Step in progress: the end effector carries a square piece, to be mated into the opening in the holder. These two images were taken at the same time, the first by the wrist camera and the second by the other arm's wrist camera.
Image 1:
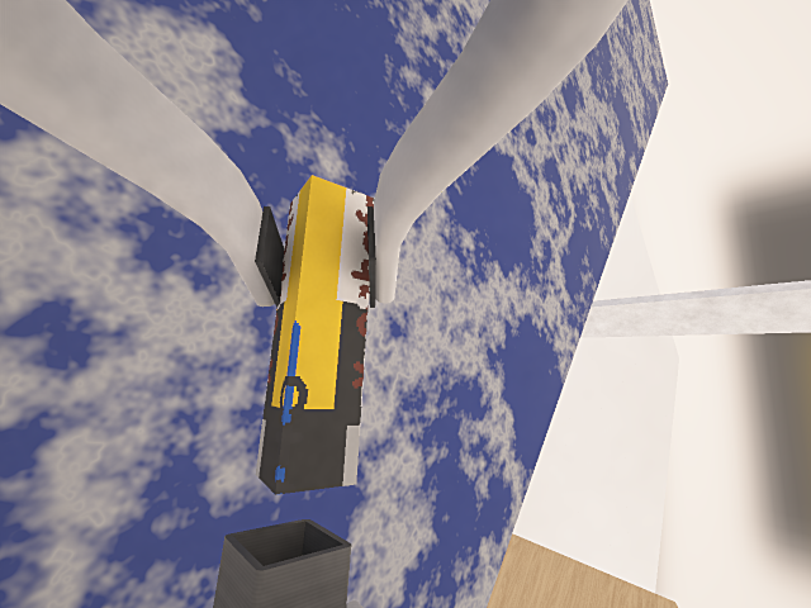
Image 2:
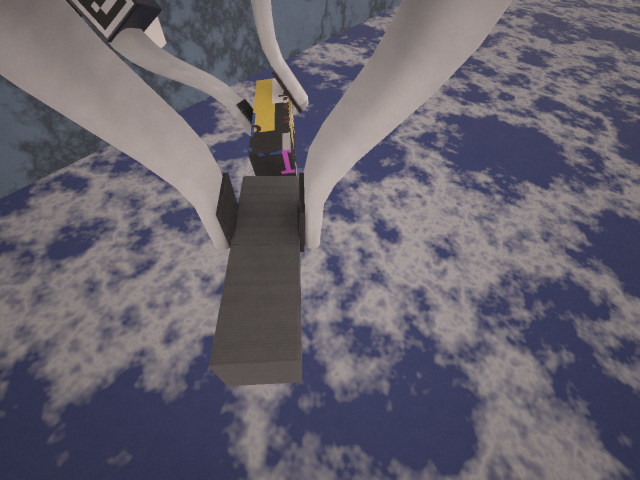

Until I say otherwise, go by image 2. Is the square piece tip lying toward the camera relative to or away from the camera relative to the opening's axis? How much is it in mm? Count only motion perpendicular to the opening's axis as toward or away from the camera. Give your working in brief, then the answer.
Image 2: tip at (274, 169), opening at (272, 196)
Image 1: tip at (304, 479), opening at (287, 540)
Let g be the gap along the axis, d the offset away from image 2's camera, and s the offset to the right in image 2
s ≈ -0.2 mm
In image 2 it looks 8.6 mm out along the axis: 0.67 g - 0.74 d = 8.6
In image 1 it looks 8.4 mm out along the axis: 0.95 g + 0.27 d + 0.19 s = 8.4
Solving: g = 9.7 mm, d = -2.8 mm
=> 2.8 mm toward
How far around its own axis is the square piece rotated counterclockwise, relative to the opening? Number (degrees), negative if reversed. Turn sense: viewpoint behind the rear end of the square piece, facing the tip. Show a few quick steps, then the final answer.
Across its tip, its midline runs from (254, 172) to (294, 166)
Matched to the opening, that would run from (253, 169) to (294, 169)
So it's rolled about 8° clockwise
=> -8
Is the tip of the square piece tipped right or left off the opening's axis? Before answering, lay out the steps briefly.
Tip at (274, 169)
50 mm back along its center line: (275, 96)
If it were straight, that would be at (279, 97)
The difference has a component of 3.9 px left
At about 2.38 px/mm, that's 3.9 / 2.38 = 1.6 mm
Its rear end leans asin(1.6 / 50) = 2° that way, so its tip points right
=> Right
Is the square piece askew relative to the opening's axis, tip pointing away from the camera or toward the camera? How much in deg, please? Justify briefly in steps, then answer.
Tip at (274, 169)
50 mm back along its center line: (275, 96)
If it were straight, that would be at (279, 97)
The difference has a component of 1.1 px toward the camera
At about 2.38 px/mm, that's 1.1 / 2.38 = 0.5 mm
Its rear end leans asin(0.5 / 50) = 1° that way, so its tip points away from the camera
=> 1 degree away
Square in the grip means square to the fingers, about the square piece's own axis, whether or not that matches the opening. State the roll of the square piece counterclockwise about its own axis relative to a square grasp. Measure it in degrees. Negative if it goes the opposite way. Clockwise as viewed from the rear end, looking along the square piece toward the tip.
28
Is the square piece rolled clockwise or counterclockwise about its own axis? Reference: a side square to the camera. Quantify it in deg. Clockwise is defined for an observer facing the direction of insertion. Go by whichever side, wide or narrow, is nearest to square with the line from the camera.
14 degrees clockwise
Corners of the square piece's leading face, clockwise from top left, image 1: (255, 474), (326, 467), (356, 484), (275, 494)
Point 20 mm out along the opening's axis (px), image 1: (303, 414)
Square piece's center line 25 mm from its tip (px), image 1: (318, 331)
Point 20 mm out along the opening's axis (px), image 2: (275, 157)
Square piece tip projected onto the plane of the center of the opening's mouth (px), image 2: (272, 189)
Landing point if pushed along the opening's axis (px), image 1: (296, 545)
